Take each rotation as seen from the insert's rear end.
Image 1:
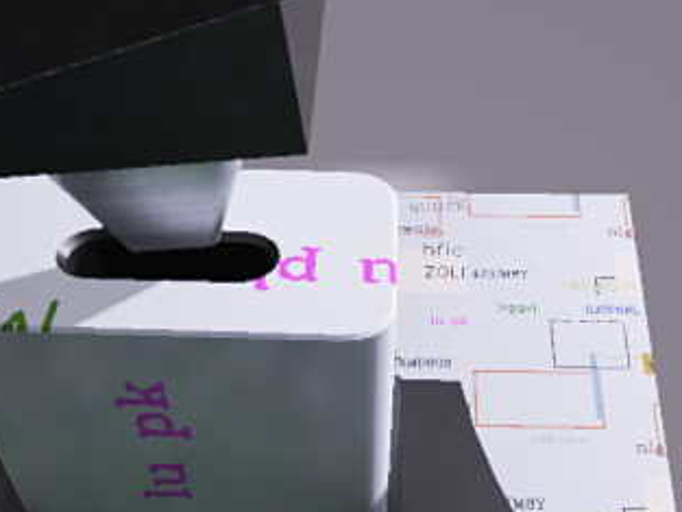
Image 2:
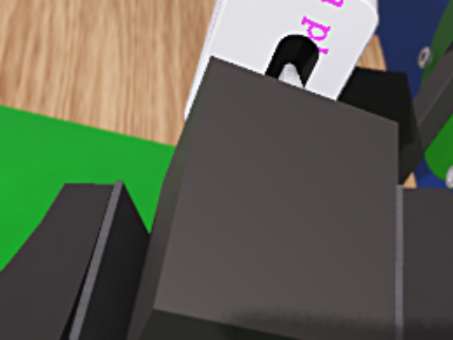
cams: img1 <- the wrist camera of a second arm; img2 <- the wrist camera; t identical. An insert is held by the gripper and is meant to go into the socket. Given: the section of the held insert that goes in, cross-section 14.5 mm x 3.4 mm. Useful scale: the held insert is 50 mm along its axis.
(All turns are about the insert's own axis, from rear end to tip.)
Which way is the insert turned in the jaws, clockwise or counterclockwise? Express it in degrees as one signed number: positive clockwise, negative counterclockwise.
26

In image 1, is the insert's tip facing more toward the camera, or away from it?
Away
